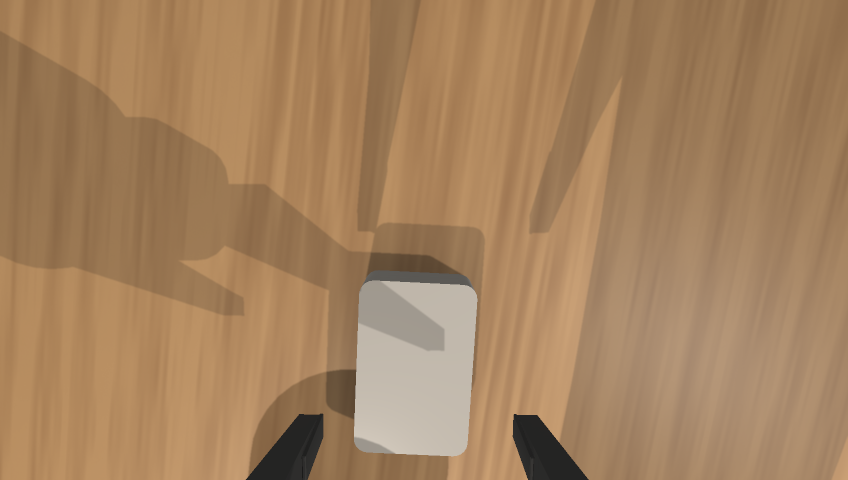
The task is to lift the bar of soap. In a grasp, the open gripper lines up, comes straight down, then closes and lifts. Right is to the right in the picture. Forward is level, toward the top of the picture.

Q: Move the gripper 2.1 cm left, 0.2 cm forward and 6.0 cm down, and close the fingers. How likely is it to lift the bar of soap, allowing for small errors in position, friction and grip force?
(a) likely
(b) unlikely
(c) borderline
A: b

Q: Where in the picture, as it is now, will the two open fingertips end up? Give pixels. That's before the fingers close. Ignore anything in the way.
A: (302, 356) and (442, 356)
